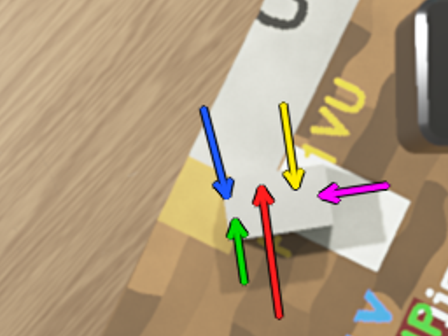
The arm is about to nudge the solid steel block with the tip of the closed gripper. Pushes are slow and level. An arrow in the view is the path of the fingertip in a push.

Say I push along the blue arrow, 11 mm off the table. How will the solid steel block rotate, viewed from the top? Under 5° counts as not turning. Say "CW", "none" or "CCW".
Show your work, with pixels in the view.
The push goes from (203, 108) to (226, 196).
In the view, it goes mostly down.
The center of mass is at (278, 202).
The push's line passes left of the center of mass.
Pushing down, left of the center of mass, turns it counterclockwise.
Answer: CCW
